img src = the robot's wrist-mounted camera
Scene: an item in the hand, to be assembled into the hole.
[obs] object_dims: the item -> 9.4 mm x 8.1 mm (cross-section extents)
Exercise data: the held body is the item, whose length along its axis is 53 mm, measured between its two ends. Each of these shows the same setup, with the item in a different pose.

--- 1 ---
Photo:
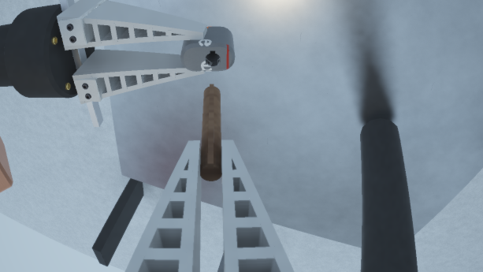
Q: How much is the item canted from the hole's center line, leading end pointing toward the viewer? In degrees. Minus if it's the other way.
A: 0
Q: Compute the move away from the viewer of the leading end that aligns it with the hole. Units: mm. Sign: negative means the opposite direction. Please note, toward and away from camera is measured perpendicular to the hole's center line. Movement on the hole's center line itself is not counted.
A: 0.0
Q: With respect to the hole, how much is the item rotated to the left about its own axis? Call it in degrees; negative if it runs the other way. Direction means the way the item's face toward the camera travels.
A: 0
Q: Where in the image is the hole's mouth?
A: [212, 59]
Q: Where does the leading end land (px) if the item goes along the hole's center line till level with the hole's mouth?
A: [212, 59]

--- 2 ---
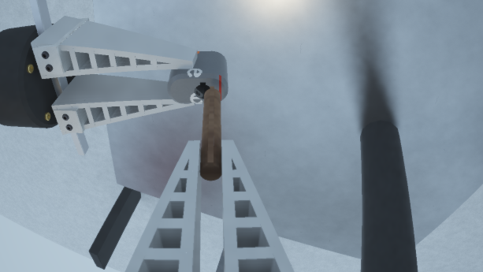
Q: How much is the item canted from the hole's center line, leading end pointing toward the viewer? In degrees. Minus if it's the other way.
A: -2
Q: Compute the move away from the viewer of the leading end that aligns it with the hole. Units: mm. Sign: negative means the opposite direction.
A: +2.8
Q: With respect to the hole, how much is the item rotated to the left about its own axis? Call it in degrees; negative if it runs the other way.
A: 0
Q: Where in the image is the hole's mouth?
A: [203, 91]
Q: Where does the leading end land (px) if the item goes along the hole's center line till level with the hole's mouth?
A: [212, 87]

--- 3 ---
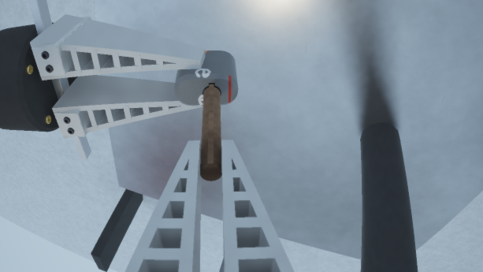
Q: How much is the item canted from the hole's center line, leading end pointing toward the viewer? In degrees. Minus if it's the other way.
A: 0
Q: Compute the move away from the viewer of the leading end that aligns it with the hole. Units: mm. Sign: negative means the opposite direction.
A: -0.2
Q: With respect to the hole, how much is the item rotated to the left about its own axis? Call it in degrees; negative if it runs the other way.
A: 0
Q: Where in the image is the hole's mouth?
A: [211, 93]
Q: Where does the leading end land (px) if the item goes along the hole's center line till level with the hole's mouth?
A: [211, 93]

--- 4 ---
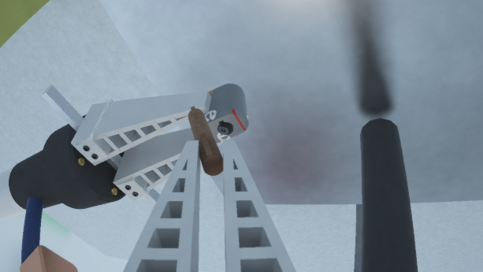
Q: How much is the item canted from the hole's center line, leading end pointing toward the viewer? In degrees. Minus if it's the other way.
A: -17
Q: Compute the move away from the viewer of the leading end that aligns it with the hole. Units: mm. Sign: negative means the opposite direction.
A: +12.0
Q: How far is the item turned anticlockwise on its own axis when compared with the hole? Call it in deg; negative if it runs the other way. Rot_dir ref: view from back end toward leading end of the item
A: -12
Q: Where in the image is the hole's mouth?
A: [225, 128]
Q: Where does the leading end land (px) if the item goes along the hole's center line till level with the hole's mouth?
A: [196, 110]

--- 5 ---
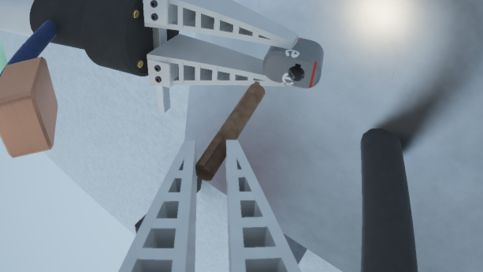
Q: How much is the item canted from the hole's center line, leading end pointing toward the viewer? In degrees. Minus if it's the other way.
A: +10
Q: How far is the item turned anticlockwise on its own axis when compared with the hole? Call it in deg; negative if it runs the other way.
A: +1
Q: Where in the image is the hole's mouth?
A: [296, 73]
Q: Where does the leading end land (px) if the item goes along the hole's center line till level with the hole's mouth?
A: [267, 68]

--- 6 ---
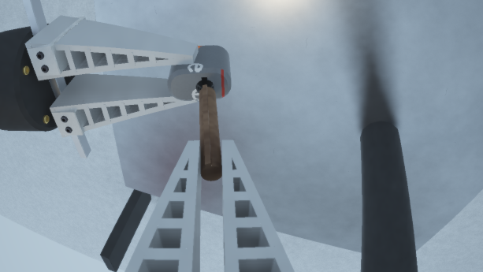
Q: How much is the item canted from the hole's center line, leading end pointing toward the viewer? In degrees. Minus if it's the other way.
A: -1
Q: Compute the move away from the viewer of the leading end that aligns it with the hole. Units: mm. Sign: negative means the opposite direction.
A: -2.4
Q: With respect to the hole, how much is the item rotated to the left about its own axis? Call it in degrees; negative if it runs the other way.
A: +11
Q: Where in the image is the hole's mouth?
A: [205, 87]
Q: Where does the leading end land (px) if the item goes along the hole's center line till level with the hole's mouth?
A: [207, 91]

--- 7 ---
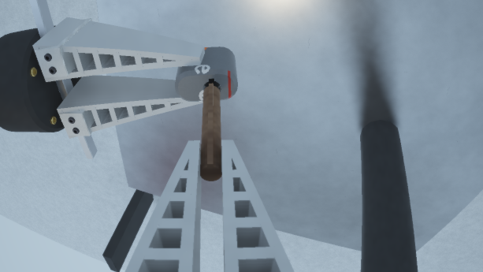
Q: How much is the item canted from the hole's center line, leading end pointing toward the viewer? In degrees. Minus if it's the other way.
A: 0
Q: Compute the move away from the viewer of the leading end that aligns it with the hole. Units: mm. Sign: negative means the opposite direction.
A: 0.0
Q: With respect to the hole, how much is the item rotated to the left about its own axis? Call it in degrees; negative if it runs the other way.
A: 0
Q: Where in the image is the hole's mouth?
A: [212, 88]
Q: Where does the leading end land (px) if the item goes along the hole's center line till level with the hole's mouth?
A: [211, 88]

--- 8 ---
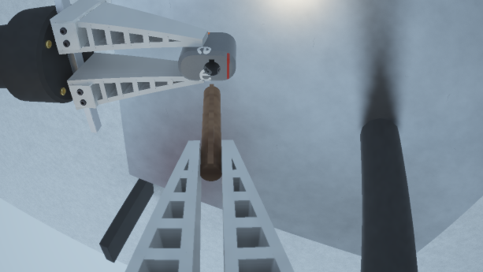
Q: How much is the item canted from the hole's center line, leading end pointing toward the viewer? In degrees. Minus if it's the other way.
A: 0
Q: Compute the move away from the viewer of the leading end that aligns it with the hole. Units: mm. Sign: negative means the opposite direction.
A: -1.6
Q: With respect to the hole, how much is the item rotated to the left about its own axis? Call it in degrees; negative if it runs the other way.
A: 0
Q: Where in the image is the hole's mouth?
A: [211, 68]
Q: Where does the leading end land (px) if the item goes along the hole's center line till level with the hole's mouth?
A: [214, 71]
